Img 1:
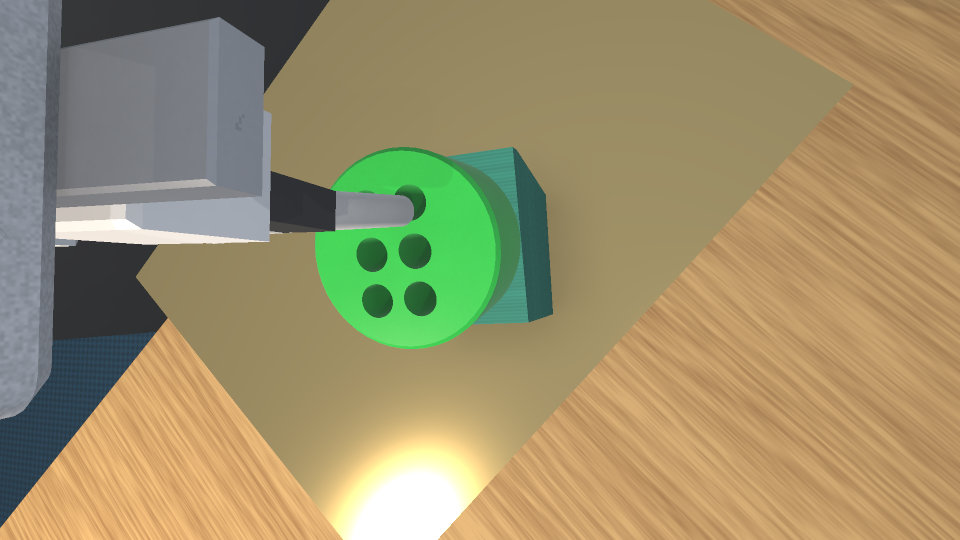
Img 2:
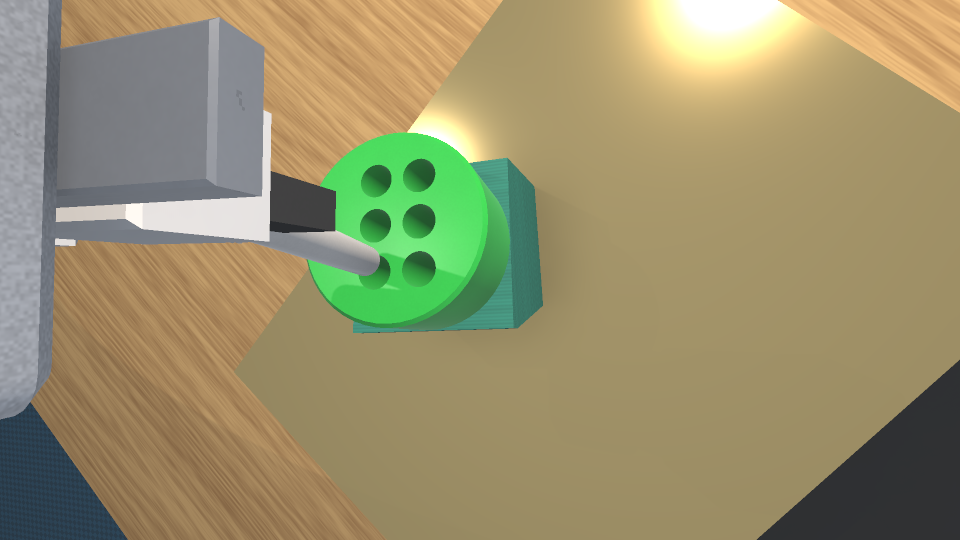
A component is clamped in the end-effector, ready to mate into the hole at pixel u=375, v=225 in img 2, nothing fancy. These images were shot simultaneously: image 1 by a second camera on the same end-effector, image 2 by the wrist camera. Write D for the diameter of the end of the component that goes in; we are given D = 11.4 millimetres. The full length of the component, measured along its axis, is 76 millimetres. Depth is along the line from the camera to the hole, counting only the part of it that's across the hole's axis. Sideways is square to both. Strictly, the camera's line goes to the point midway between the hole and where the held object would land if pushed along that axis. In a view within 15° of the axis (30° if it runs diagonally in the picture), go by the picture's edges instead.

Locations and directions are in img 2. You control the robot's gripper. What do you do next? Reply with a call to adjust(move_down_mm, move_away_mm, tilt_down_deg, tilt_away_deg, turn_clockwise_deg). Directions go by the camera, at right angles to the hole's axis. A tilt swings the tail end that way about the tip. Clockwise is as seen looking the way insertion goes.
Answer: adjust(-14.0, 6.8, 2, 5, 0)
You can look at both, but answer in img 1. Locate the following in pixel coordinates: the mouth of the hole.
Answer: [414, 251]
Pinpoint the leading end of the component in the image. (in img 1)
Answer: [402, 210]
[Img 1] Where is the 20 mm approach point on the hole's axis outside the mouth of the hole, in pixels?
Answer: [390, 256]
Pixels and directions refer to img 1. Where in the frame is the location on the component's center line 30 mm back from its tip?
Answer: [350, 210]
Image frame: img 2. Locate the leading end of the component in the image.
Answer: [366, 261]
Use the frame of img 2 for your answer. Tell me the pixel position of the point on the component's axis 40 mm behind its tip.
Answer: [307, 238]
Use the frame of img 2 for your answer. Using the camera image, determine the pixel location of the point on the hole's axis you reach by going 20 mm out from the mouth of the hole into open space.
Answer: [347, 211]
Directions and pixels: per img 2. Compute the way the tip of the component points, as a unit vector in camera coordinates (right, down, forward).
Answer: [0.17, 0.16, 0.97]
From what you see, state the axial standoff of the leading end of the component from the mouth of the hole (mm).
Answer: 6 mm
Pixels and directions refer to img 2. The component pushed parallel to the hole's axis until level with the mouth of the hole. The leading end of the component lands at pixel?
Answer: [375, 264]
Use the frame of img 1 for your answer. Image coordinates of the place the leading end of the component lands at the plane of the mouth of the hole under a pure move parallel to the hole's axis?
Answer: [409, 210]
